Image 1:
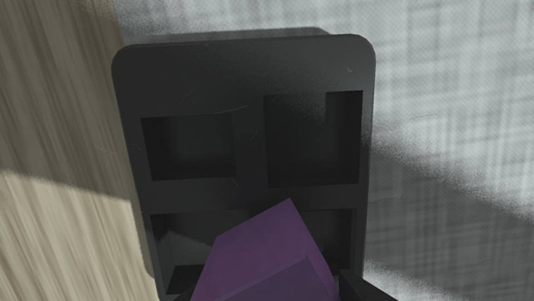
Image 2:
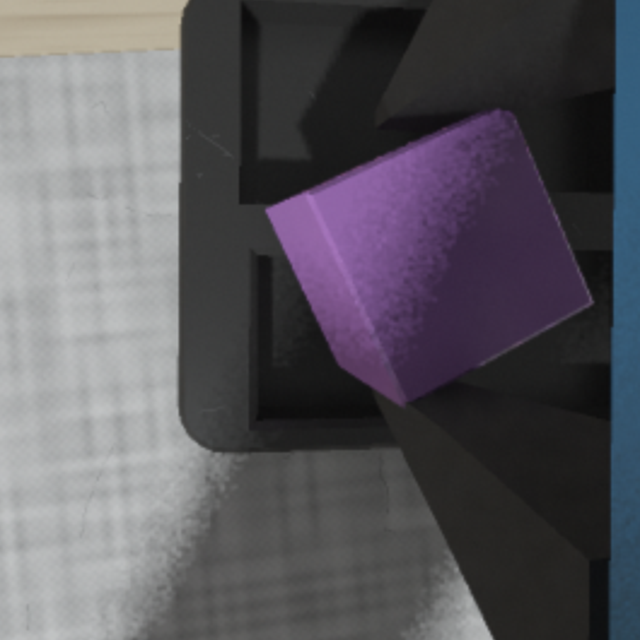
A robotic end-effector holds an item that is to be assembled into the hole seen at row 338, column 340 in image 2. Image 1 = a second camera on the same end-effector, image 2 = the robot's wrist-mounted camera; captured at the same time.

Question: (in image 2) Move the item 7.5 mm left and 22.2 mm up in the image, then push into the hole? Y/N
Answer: No. That move goes the wrong way. Swing the item's back end 6 deg left, pivoting on its leading end. Roll it 26 deg clockwise, as seen from its back end. Move the item 7.5 mm left and 22.2 mm down in the image. Then guide it straight in.
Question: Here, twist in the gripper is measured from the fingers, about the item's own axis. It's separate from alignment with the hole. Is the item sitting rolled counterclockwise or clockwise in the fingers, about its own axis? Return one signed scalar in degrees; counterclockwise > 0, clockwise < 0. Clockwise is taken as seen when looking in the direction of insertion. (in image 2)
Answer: 26
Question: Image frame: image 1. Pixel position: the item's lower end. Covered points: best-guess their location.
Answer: (273, 250)
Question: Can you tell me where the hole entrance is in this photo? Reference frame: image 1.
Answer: (313, 247)
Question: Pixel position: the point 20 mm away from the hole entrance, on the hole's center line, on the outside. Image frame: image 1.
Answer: (322, 275)
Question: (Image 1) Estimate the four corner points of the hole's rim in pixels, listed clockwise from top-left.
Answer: (273, 215), (353, 211), (350, 277), (277, 281)
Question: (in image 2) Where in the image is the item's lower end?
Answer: (376, 251)
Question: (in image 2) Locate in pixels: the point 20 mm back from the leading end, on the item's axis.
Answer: (404, 251)
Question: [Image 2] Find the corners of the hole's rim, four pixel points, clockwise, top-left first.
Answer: (257, 255), (421, 256), (420, 418), (256, 422)
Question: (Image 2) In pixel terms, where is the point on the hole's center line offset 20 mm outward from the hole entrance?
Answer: (352, 349)
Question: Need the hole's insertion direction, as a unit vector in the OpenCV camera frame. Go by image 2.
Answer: [-0.13, 0.00, 0.99]
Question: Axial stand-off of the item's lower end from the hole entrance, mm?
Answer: 9.9 mm
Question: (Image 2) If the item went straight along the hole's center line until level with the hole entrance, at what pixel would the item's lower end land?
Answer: (369, 251)
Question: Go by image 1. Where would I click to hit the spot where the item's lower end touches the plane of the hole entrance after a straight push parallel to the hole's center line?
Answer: (272, 238)
